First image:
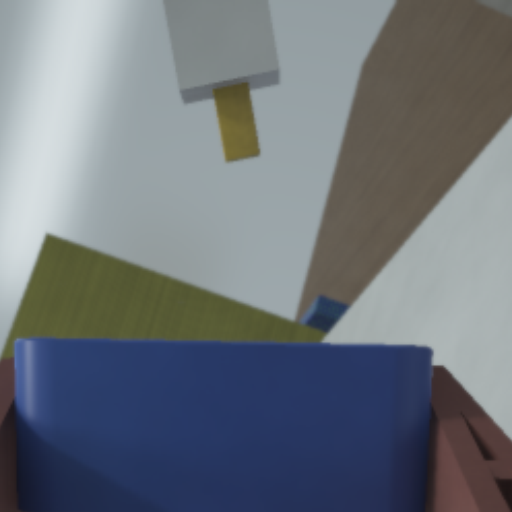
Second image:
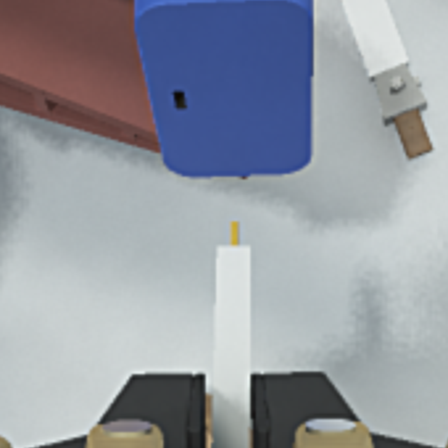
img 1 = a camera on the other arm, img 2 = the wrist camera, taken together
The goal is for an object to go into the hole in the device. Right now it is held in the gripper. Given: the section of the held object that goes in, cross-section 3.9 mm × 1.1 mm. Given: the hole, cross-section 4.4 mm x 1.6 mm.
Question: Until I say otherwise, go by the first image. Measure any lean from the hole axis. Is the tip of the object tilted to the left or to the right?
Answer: The tip is tilted to the right.

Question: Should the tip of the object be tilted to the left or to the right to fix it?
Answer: The tip should be tilted to the left.

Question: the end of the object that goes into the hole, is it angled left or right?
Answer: right

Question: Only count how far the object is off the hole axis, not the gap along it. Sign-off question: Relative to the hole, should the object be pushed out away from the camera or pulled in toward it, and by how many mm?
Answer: In toward the camera, 7.7 mm

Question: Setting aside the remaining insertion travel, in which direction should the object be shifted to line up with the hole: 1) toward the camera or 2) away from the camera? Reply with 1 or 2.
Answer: 1

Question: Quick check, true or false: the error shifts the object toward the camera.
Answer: False

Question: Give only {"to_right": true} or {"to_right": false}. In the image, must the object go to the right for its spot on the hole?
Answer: {"to_right": false}
